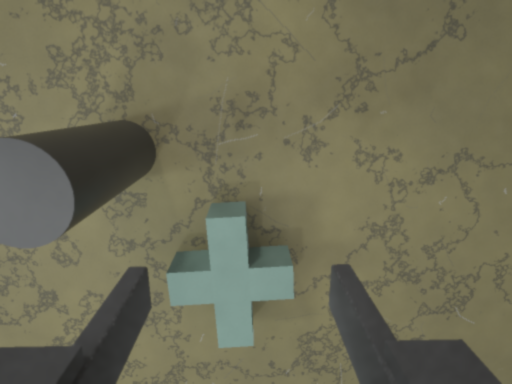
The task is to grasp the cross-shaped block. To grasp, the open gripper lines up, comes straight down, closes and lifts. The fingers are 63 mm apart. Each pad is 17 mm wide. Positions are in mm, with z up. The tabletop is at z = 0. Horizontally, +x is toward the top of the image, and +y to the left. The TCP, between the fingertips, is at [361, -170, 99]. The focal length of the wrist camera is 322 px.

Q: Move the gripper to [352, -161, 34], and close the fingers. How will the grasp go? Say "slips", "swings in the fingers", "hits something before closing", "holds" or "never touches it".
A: never touches it
